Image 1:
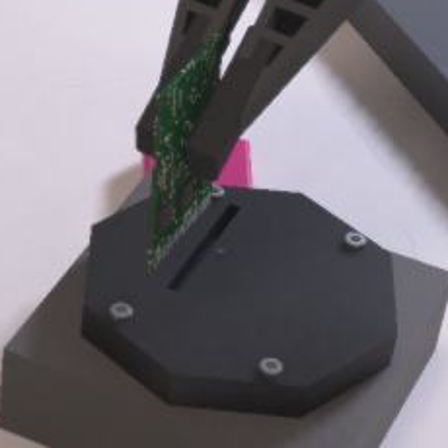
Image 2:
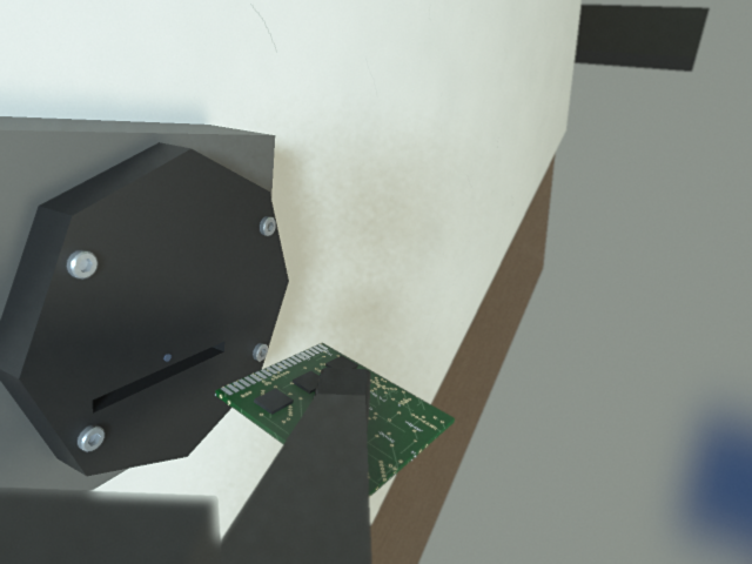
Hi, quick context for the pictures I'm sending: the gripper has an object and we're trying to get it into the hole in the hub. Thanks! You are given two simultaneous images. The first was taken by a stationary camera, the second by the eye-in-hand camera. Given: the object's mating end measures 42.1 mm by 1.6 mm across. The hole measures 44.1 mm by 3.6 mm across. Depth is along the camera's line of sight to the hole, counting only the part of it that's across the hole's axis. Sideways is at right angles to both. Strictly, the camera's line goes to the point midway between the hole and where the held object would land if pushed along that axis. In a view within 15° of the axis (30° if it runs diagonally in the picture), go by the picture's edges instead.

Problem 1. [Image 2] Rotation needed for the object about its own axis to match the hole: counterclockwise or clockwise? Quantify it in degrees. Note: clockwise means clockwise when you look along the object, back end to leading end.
2° clockwise

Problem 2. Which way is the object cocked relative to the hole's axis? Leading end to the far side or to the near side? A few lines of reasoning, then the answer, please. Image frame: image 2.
Leading end at [273, 365]
30 mm back along its center line: [353, 416]
If it were straight, that would be at [363, 400]
The difference has a component of 1.6 px to the near side
At about 1.42 px/mm, that's 1.6 / 1.42 = 1.1 mm
Its back end leans asin(1.1 / 30) = 2° that way, so its leading end points to the far side
Final answer: far side

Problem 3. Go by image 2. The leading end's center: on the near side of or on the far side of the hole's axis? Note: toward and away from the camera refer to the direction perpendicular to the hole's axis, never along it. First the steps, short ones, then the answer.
Image 2: leading end at [273, 365], hole at [167, 372]
Image 1: leading end at [179, 235], hole at [204, 246]
Let g be the gap along the axis, d the offset away from image 2's camera, and s the offset downward in image 2
s ≈ -12.7 mm
In image 2 it looks 25.6 mm out along the axis: 0.75 g + 0.66 d + 0.03 s = 25.6
In image 1 it looks 2.0 mm out along the axis: 0.79 g - 0.36 d + 0.5 s = 2.0
Solving: g = 18.8 mm, d = 18.0 mm
Final answer: far side

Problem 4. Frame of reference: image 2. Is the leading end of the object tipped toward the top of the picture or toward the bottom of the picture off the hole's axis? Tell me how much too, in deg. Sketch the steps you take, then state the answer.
Leading end at [273, 365]
30 mm back along its center line: [353, 416]
If it were straight, that would be at [363, 400]
The difference has a component of 18.9 px toward the bottom of the picture
At about 3.86 px/mm, that's 18.9 / 3.86 = 4.9 mm
Its back end leans asin(4.9 / 30) = 9° that way, so its leading end points toward the top of the picture
Final answer: 9° up

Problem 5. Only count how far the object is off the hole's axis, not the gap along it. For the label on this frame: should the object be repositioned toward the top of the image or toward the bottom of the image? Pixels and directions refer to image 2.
Bottom

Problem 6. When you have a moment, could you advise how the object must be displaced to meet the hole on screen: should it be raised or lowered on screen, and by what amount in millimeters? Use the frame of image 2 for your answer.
Lowered, 12.7 mm
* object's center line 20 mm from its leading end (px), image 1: [184, 168]
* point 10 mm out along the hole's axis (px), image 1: [209, 218]
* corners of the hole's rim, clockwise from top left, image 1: [229, 203], [241, 207], [178, 292], [166, 287]
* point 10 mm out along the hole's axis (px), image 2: [194, 384]
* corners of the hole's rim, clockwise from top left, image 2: [92, 400], [224, 341], [224, 351], [92, 413]
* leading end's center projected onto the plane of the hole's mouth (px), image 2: [224, 346]
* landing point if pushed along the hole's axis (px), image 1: [171, 289]

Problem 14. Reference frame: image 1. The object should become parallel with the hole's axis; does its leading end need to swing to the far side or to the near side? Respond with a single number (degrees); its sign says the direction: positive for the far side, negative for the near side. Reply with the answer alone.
9
